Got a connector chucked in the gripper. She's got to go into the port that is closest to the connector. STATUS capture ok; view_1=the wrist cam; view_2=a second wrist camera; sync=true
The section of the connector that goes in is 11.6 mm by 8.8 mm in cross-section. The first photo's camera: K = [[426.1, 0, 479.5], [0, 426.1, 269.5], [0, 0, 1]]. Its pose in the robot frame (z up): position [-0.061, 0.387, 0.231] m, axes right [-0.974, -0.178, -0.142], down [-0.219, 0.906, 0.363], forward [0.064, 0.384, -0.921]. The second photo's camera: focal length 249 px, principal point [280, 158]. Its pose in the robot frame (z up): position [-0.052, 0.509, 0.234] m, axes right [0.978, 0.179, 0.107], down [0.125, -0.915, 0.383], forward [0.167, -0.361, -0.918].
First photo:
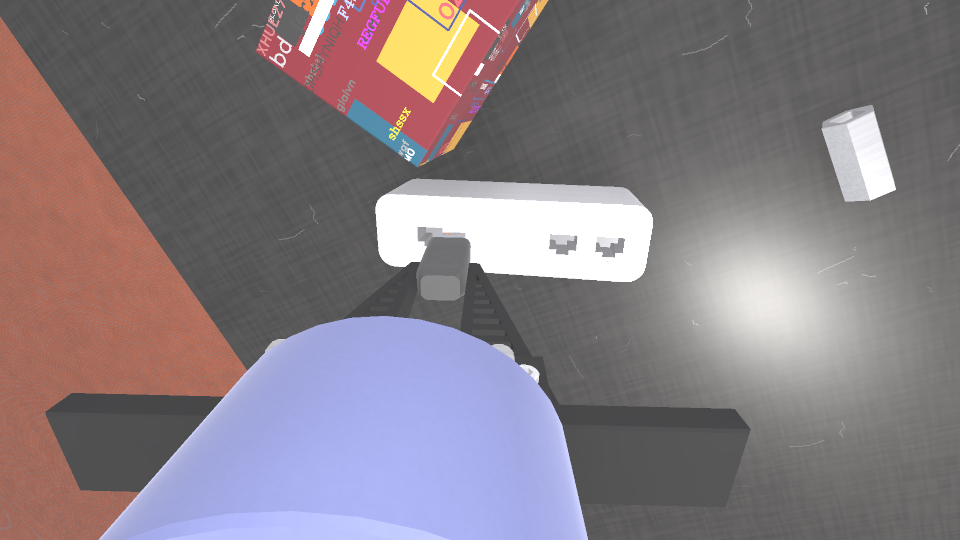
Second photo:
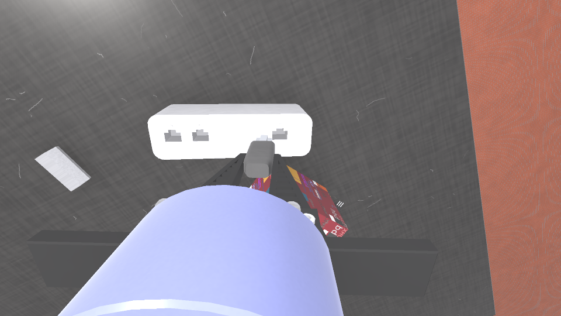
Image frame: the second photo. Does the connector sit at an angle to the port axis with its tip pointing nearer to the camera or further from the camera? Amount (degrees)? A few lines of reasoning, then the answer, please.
Tip at [264, 141]
50 mm back along its center line: [257, 169]
If it were straight, that would be at [268, 169]
The difference has a component of 2.9 px nearer to the camera
At about 1.57 px/mm, that's 2.9 / 1.57 = 1.8 mm
Its tail end leans asin(1.8 / 50) = 2° that way, so its tip points further from the camera
Answer: further, 2°
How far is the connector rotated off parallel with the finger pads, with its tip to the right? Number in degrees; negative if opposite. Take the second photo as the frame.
0
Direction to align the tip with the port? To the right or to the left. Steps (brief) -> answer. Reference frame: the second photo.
Tip at [264, 141], port at [279, 135]
Gap along the axis ≈ 10.5 mm
Pushed straight in, it lands at [263, 137]
Its miss has a component of 16.1 px to the left
Scale that way ≈ 1.25 px/mm
Offset = 16.1 / 1.25 = 12.9 mm
Answer: right
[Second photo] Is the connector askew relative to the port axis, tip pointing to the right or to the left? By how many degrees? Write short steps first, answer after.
Tip at [264, 141]
50 mm back along its center line: [257, 169]
If it were straight, that would be at [268, 169]
The difference has a component of 10.4 px to the left
At about 1.74 px/mm, that's 10.4 / 1.74 = 6.0 mm
Its tail end leans asin(6.0 / 50) = 7° that way, so its tip points to the right
Answer: right, 7°
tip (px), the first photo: [452, 239]
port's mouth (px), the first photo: [430, 234]
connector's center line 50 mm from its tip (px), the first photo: [440, 285]
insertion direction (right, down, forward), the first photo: [0.14, -0.36, 0.92]
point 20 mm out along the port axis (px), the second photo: [282, 143]
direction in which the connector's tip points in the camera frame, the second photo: [0.02, -0.38, 0.93]
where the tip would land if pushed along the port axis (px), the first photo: [456, 232]
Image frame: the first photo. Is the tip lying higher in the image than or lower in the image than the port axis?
higher
